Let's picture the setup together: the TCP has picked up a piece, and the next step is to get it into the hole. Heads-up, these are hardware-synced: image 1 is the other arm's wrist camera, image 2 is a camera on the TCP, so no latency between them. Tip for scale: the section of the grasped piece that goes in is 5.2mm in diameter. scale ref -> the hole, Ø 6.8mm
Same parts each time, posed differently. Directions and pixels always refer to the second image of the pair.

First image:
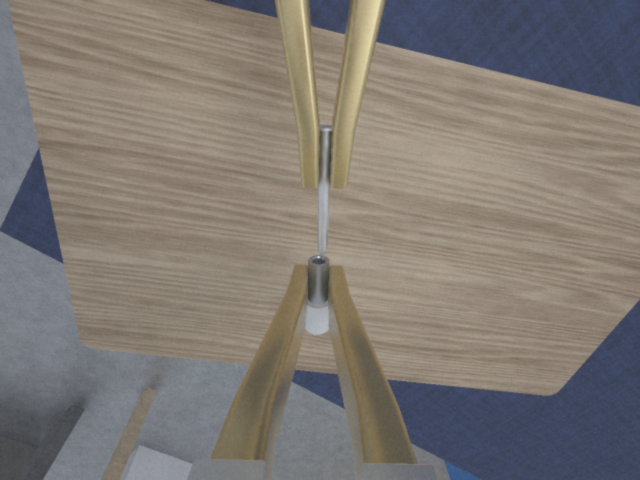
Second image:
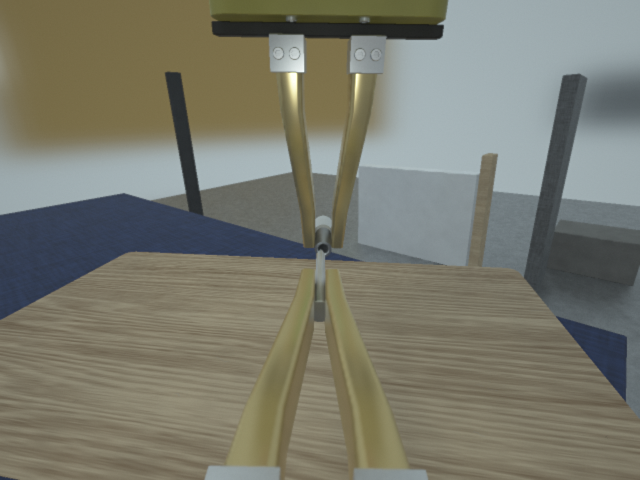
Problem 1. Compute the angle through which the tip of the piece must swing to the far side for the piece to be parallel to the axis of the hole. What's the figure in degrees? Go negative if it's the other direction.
0
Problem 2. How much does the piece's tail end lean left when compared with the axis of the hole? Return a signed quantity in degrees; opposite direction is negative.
0
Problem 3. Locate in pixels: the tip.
(320, 249)

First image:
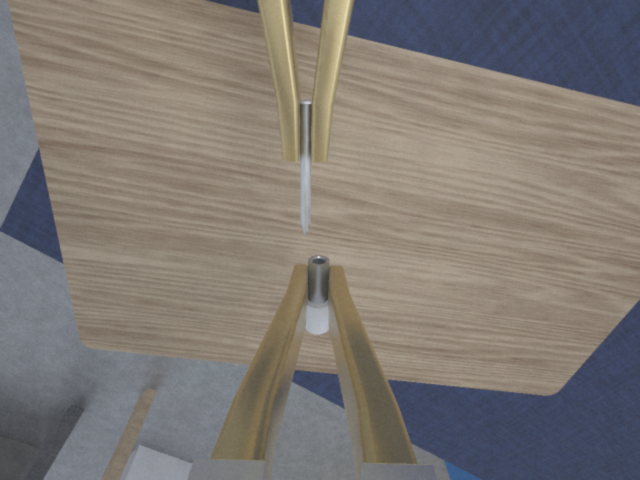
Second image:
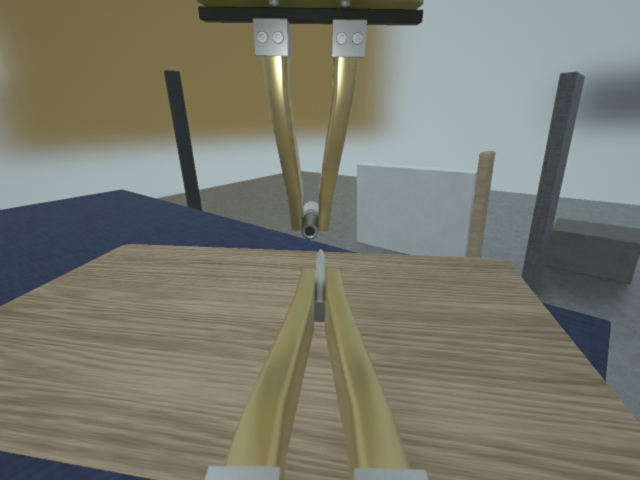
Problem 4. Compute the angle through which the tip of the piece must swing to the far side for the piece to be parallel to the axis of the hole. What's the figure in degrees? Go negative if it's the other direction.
0
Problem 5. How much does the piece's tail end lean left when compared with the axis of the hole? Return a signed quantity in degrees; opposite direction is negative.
0
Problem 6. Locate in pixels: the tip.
(320, 249)

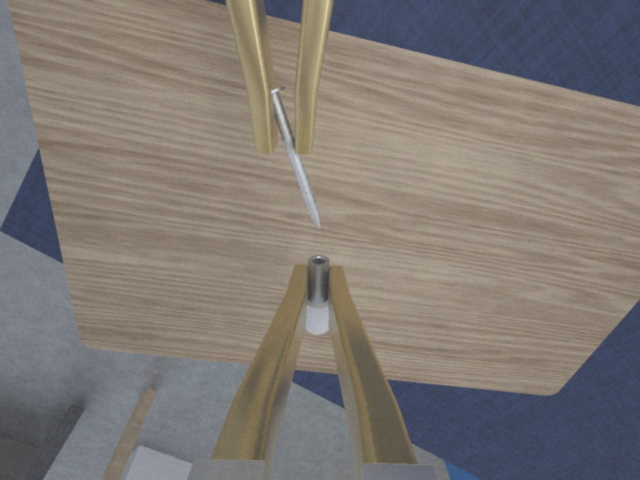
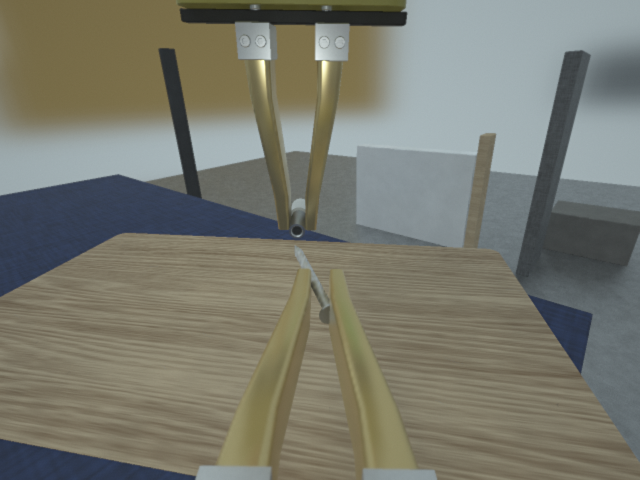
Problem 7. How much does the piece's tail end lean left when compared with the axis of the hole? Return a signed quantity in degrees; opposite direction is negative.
-19
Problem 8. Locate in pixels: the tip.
(295, 245)

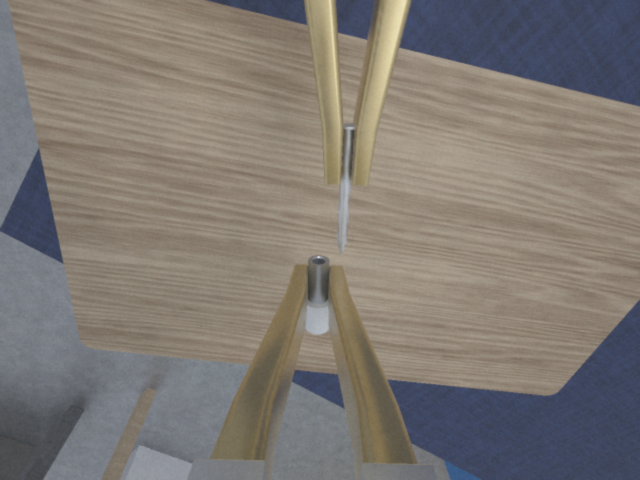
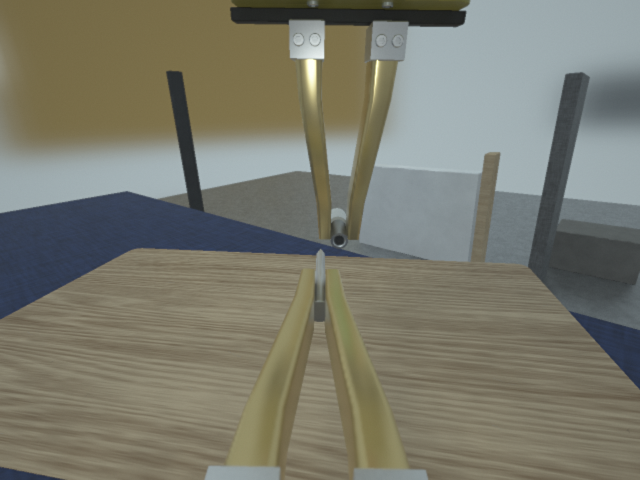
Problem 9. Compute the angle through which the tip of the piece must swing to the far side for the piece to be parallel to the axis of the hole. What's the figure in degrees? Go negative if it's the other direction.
0
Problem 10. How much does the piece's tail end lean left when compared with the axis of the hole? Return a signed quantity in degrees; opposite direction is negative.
0
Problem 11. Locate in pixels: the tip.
(320, 249)

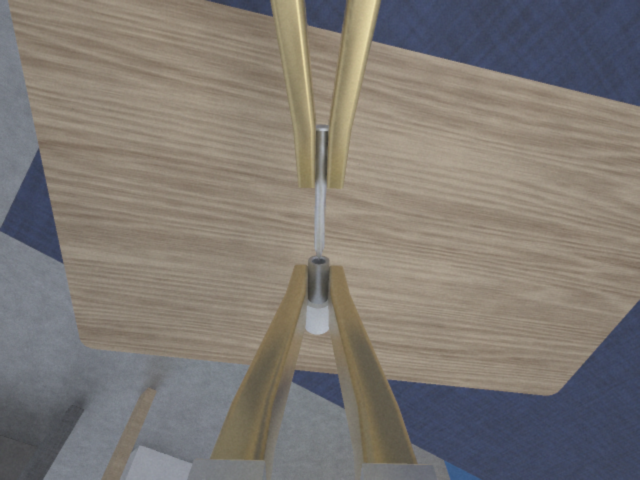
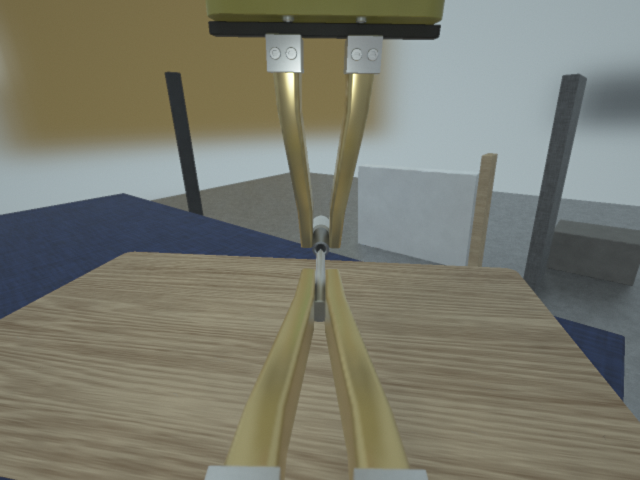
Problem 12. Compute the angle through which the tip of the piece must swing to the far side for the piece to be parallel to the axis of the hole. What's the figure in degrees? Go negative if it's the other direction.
0
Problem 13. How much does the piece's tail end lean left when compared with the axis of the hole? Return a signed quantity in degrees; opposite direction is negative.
0
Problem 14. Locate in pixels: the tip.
(320, 249)
